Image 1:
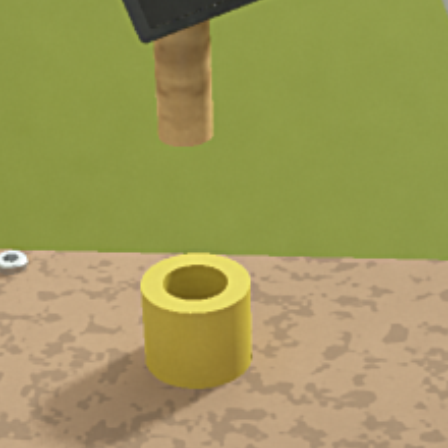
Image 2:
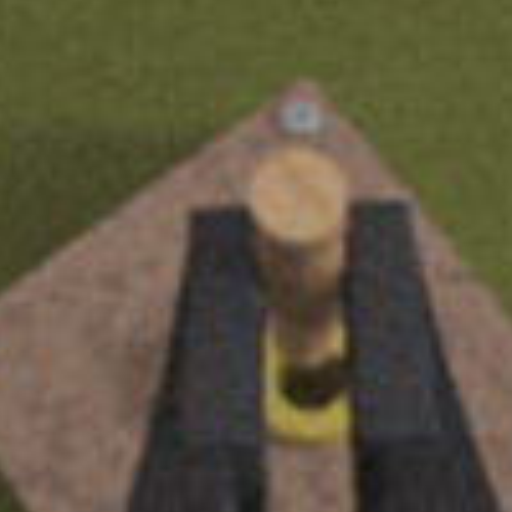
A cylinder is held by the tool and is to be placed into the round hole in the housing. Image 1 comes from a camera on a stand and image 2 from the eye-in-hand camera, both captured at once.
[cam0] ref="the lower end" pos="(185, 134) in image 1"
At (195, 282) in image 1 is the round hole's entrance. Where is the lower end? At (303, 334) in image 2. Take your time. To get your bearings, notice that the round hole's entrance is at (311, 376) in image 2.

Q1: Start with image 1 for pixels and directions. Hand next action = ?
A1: It's lined up and straight, so slide it straight in.
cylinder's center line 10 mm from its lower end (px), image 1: (182, 67)
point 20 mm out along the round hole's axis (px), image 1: (190, 161)
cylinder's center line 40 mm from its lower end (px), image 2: (299, 227)
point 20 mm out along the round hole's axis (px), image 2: (310, 343)
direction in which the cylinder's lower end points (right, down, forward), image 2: [0.02, 0.26, 0.96]
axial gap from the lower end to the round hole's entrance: 24 mm
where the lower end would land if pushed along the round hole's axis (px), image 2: (305, 377)
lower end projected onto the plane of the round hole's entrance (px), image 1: (192, 284)
